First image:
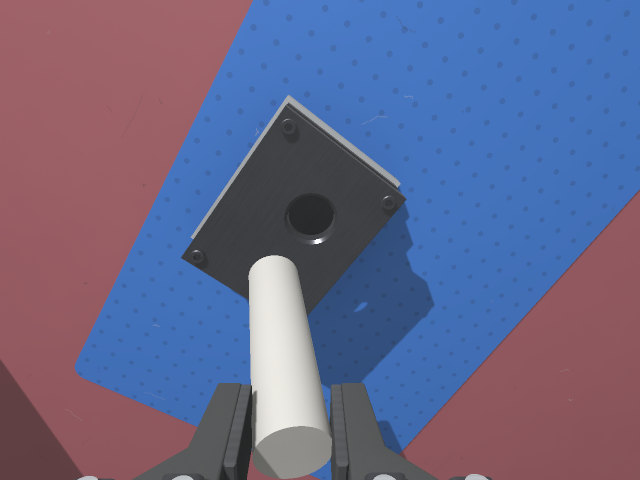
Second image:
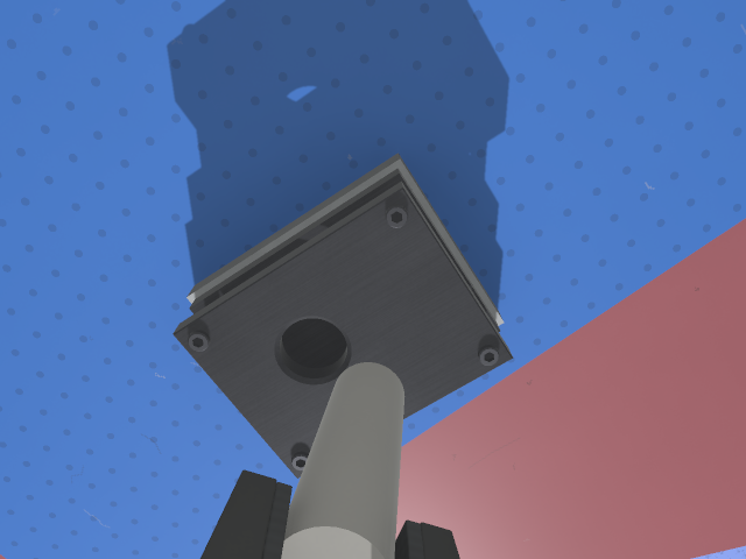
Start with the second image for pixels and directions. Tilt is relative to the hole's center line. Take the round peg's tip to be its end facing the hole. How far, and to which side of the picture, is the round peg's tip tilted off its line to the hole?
5.9° to the right

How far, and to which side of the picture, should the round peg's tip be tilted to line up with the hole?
5.9° to the left

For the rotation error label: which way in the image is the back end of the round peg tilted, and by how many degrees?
Left, 5.9°

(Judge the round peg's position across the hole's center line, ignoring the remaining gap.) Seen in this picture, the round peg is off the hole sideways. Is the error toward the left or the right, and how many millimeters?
Toward the right, 15.4 mm

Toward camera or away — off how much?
6.3 mm toward the camera.

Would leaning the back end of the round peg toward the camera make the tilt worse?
Yes

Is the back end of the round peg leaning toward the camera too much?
Yes

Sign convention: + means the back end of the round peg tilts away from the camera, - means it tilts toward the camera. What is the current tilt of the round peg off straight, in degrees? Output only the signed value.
-9.5
